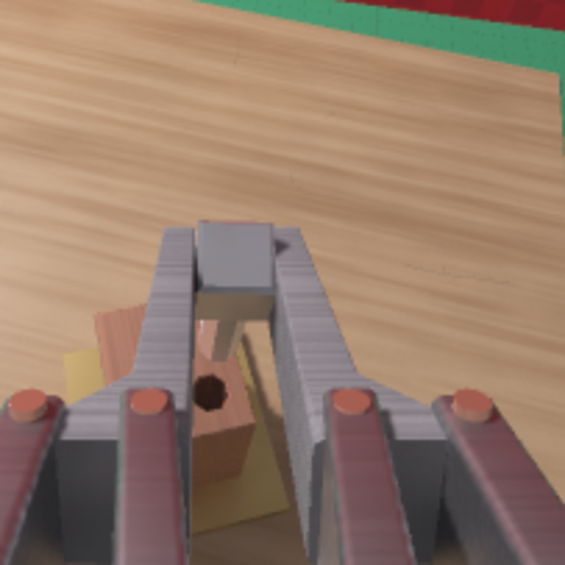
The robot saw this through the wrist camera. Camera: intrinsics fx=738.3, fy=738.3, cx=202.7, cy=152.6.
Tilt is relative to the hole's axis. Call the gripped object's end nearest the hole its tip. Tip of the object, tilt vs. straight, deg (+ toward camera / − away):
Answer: -6.6°
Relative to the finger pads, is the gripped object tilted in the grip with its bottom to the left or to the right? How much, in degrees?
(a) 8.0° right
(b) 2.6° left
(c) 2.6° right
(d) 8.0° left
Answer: b
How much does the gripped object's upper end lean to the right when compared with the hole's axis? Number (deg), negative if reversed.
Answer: 1.2
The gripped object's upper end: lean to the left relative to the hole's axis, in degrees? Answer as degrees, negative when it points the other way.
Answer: -1.2
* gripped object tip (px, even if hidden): (218, 343)
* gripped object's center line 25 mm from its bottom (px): (225, 308)
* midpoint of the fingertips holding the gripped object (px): (231, 270)
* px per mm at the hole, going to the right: 3.5
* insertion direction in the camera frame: [-0.04, 0.62, 0.79]
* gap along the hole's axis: 36 mm
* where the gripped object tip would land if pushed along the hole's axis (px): (210, 395)
